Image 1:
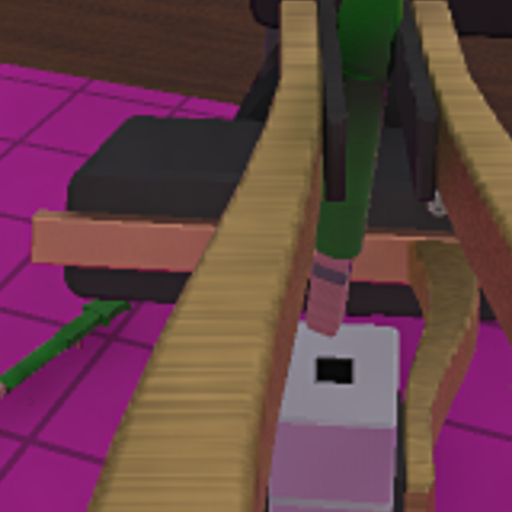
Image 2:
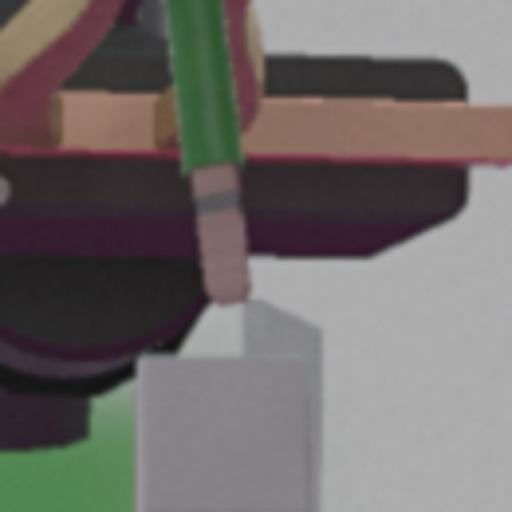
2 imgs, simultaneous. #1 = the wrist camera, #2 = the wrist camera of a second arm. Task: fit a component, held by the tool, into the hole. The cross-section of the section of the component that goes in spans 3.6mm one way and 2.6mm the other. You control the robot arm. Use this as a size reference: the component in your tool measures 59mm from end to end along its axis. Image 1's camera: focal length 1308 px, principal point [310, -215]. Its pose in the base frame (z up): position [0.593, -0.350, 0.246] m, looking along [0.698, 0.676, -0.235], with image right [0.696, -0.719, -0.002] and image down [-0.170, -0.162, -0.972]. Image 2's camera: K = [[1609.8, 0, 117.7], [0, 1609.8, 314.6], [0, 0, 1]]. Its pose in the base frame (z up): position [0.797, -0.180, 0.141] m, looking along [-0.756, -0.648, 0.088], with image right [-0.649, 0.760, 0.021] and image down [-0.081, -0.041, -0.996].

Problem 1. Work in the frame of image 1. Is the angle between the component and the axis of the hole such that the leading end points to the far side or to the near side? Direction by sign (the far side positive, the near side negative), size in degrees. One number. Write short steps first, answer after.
If it were straight, the component would be seen about 39° from end-on
It's seen about 42° from end-on
Its back end leans 42 - 39 = 3° to the far side, so its leading end points to the near side
Answer: -3
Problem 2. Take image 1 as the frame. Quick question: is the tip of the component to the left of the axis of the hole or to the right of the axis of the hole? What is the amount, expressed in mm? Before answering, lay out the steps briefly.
Leading end at [323, 327], hole at [334, 370]
Gap along the axis ≈ 7.1 mm
Pushed straight in, it lands at [322, 371]
Its miss has a component of 11.6 px left
Scale that way ≈ 8.99 px/mm
Offset = 11.6 / 8.99 = 1.3 mm
Answer: 1.3 mm left
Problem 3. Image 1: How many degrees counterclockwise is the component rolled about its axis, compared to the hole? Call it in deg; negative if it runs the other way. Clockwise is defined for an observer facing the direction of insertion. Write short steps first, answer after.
Across its leading end, its midline runs from [312, 324] to [333, 331]
Matched to the hole, that would run from [312, 326] to [334, 329]
So it's rolled about 16° clockwise
Answer: -16
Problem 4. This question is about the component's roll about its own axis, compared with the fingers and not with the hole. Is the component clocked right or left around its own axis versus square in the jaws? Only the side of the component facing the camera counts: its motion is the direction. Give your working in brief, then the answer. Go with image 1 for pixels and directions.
Across its leading end, its midline runs from [312, 324] to [333, 331]
Square in the fingers, that would run from [312, 327] to [334, 328]
So it's rolled about 21° left
Answer: left
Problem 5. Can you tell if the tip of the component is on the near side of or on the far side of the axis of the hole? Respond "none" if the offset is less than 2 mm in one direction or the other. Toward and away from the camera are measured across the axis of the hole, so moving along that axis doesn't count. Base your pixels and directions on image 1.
none
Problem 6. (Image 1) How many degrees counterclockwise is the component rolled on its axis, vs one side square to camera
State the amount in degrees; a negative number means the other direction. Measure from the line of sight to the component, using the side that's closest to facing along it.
-12
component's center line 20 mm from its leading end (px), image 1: [344, 186]
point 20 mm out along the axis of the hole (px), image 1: [336, 242]
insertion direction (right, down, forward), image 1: [0.00, 0.88, 0.48]
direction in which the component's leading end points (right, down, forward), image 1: [-0.10, 0.90, 0.43]
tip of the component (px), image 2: [230, 302]
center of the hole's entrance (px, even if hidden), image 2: [218, 378]
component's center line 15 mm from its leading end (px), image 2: [211, 145]
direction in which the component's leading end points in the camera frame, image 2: [0.10, 0.95, -0.28]
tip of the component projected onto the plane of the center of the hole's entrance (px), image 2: [232, 378]
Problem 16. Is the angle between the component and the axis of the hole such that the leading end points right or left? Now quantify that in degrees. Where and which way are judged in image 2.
5 deg right
